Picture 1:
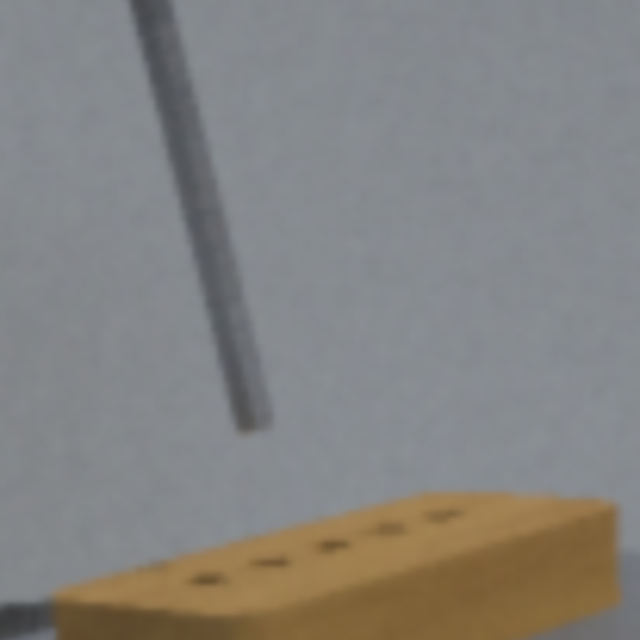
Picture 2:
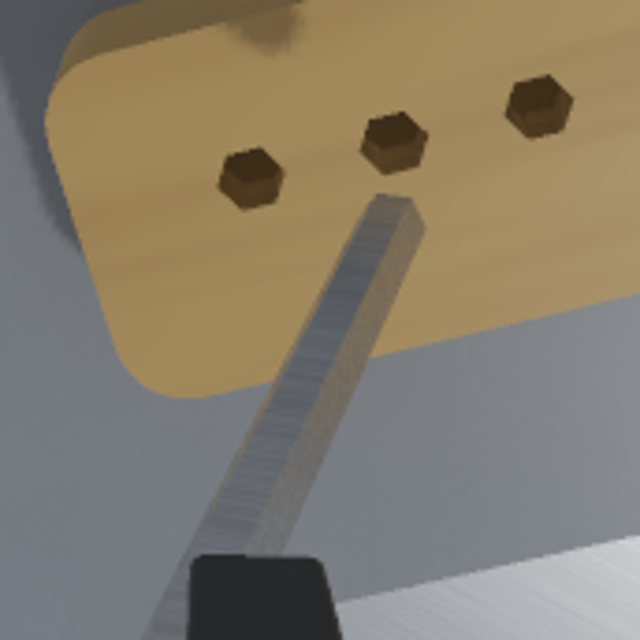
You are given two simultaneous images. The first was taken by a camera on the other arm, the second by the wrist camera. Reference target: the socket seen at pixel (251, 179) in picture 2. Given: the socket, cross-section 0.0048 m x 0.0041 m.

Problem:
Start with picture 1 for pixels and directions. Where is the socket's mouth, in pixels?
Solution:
(204,580)
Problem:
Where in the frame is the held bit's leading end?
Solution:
(255,426)
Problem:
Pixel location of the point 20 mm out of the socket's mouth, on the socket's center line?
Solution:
(190,370)
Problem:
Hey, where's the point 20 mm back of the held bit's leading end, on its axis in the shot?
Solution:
(207,230)
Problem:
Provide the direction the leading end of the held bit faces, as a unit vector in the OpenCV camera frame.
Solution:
[0.24, 0.86, 0.45]
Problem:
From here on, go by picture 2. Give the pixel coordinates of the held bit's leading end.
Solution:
(393,221)
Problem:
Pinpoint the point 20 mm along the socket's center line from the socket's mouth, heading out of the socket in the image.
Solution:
(245,303)
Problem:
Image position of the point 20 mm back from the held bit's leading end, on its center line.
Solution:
(314,384)
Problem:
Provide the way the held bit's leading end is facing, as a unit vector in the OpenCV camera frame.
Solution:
[0.27, -0.39, 0.88]
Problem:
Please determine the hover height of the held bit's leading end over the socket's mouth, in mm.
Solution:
14
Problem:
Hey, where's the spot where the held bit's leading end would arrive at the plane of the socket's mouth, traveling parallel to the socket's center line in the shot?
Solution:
(383,144)
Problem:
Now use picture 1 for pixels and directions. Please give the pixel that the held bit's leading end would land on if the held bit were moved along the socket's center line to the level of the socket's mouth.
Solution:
(264,563)
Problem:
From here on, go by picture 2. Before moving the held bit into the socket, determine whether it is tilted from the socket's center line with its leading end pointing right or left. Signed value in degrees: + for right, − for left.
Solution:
+14
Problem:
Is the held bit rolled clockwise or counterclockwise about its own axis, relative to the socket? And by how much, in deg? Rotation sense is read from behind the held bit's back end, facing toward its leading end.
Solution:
17 deg clockwise
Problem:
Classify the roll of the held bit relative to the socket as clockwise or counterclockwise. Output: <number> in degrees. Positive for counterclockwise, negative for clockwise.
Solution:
-17
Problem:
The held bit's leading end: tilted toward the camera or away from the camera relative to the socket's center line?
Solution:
toward
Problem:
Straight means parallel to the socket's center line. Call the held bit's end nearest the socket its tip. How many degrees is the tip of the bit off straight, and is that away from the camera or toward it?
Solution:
3°, toward the camera
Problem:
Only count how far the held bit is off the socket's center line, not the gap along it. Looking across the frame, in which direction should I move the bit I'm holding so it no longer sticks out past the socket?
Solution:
To the left.
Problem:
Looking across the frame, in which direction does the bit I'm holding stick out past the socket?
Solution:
To the right.
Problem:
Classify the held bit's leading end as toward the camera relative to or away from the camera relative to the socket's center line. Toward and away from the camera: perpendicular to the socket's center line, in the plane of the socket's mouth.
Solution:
toward
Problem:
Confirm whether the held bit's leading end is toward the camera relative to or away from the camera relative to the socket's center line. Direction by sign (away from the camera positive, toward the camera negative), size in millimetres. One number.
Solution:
-2
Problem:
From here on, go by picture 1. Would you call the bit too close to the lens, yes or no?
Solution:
No
